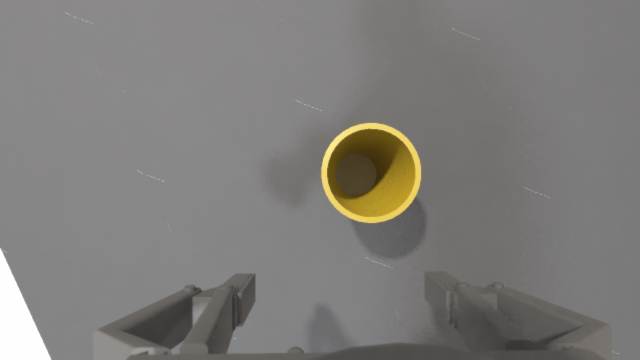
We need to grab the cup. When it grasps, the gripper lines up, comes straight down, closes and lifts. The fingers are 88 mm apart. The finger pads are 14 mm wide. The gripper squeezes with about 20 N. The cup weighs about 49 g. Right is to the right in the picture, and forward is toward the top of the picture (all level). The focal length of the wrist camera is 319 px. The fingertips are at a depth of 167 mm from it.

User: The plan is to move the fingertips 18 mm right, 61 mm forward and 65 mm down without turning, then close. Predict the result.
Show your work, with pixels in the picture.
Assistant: Open fingertips: [298, 172] and [419, 170]
Their height above the table: 57 mm
Way in: clear.
The fingers overlap it by 32 mm from their tips.
Width at the pads: 61 mm
Once gripped, the pads press on it about 5° from head-on.
Weight: about 49 g
Center of mass: [361, 173], 3 mm horizontally from the middle of where it's gripped
The pads can hold that.
Answer: It's held firmly, and lifts cleanly.

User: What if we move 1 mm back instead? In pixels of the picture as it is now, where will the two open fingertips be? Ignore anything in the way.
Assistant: [255, 289] and [424, 287]

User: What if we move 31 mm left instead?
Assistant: [197, 287] and [365, 285]
